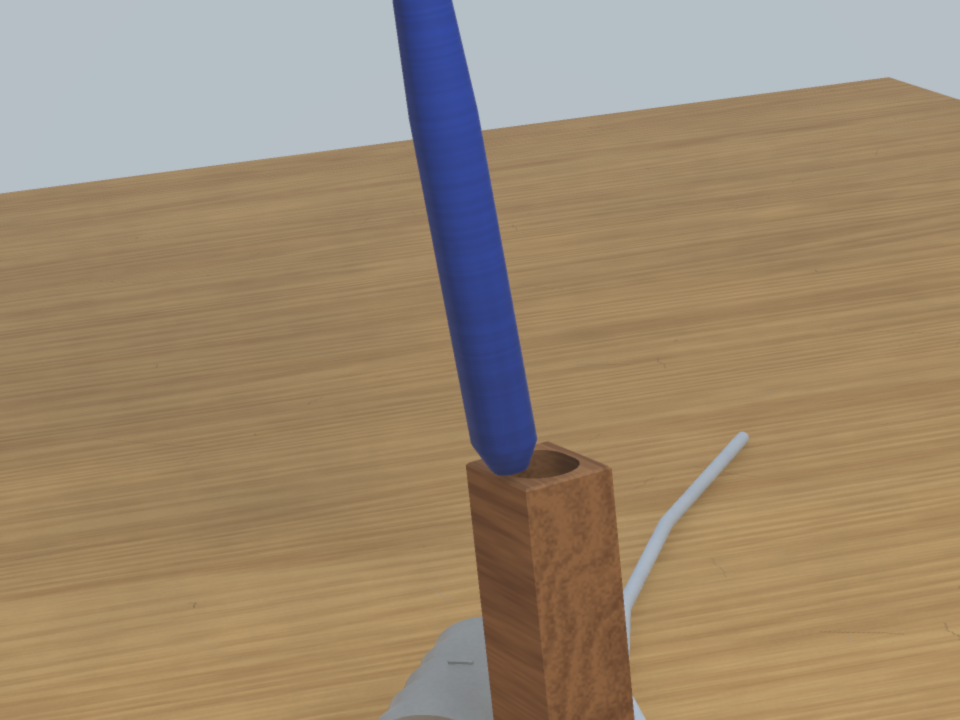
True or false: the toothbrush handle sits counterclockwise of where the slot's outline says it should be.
False.
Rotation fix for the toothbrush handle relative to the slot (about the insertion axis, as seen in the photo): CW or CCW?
CCW
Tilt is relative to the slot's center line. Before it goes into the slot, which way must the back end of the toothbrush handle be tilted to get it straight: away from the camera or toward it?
The back end must be tilted 3° away from the camera.
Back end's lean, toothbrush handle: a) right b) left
b
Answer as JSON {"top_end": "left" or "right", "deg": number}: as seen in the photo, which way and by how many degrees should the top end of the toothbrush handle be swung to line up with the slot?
{"top_end": "right", "deg": 4}
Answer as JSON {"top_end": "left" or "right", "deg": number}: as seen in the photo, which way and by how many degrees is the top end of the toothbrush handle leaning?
{"top_end": "left", "deg": 4}
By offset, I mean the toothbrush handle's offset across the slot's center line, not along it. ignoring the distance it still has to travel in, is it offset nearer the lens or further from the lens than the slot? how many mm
nearer the lens, 4.5 mm
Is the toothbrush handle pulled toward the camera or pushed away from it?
pulled
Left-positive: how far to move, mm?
-4.2 mm
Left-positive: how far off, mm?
4.2 mm
